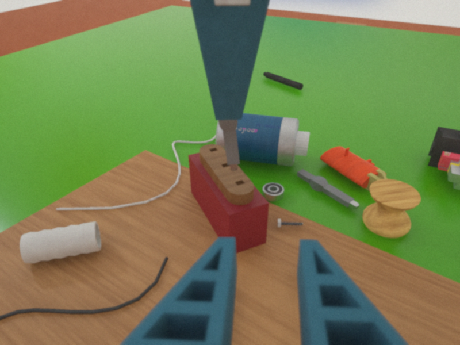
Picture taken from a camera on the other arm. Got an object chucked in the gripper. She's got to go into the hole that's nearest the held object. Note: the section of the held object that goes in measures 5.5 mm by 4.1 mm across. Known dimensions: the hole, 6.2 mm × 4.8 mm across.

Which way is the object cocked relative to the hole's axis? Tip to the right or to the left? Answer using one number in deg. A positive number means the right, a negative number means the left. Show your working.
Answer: Tip at x=234, y=169
30 mm back along its center line: x=230, y=135
If it were straight, that would be at x=234, y=132
The difference has a component of 4.3 px to the left
At about 1.52 px/mm, that's 4.3 / 1.52 = 2.8 mm
Its top leans asin(2.8 / 30) = 5° that way, so its tip points to the right
Final answer: 5

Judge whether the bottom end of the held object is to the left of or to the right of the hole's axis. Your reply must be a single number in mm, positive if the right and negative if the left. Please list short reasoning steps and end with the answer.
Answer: Tip at x=234, y=169, hole at x=240, y=182
Gap along the axis ≈ 13.6 mm
Pushed straight in, it lands at x=234, y=185
Its miss has a component of 5.6 px to the left
Scale that way ≈ 1.37 px/mm
Offset = 5.6 / 1.37 = 4.1 mm
Final answer: -4.1

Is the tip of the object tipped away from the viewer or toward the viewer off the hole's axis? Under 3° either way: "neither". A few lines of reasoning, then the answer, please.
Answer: If it were straight, the object would be seen about 56° from end-on
It's seen about 48° from end-on
Its top leans 56 - 48 = 8° toward the viewer, so its tip points away from the viewer
Final answer: away

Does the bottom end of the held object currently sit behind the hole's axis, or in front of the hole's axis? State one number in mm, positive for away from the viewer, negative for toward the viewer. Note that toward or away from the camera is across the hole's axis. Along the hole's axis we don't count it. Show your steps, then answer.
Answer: Tip at x=234, y=169, hole at x=240, y=182
Gap along the axis ≈ 13.6 mm
Pushed straight in, it lands at x=234, y=185
Its miss has a component of 2.5 px toward the viewer
Scale that way ≈ 0.81 px/mm
Offset = 2.5 / 0.81 = 3.1 mm
Final answer: -3.1

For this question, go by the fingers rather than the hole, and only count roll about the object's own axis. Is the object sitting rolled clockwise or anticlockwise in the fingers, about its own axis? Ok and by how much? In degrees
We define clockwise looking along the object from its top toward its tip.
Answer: Can't tell exactly from this view: somewhere between 16° clockwise and 37° anticlockwise. A closer look or another angle would help.
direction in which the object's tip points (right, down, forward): [0.09, 0.74, 0.67]
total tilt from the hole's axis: 9°
